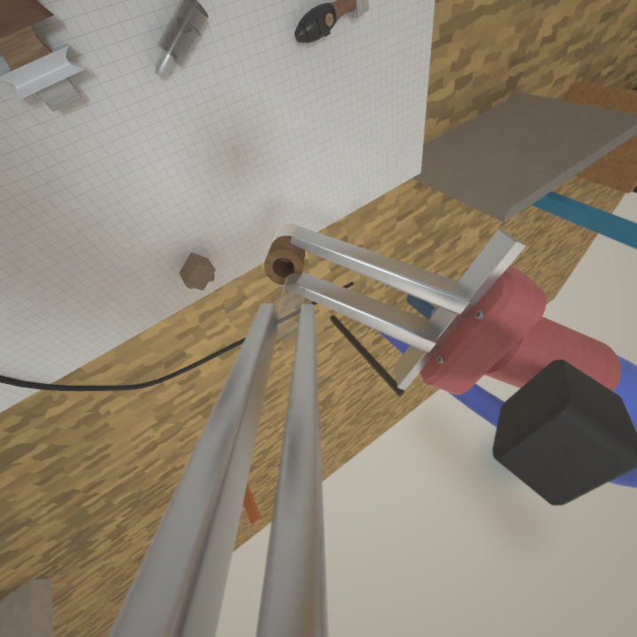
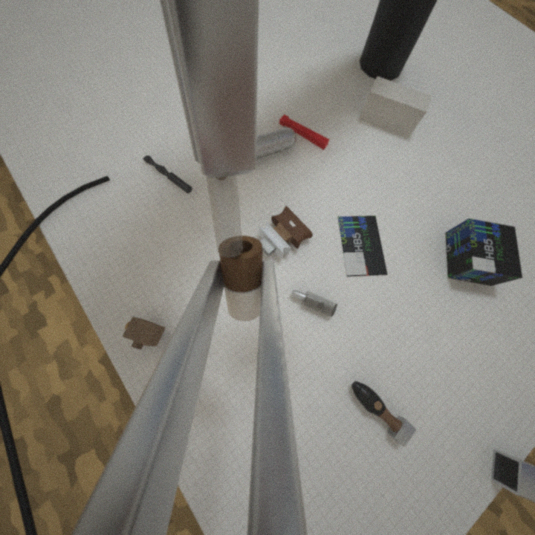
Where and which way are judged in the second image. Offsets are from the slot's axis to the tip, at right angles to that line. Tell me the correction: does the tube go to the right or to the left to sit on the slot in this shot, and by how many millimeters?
To the right, 4.5 millimeters
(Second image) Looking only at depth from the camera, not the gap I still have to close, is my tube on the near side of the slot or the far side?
It's on the near side.
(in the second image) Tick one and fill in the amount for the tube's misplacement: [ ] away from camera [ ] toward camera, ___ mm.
Toward camera, 7.0 mm
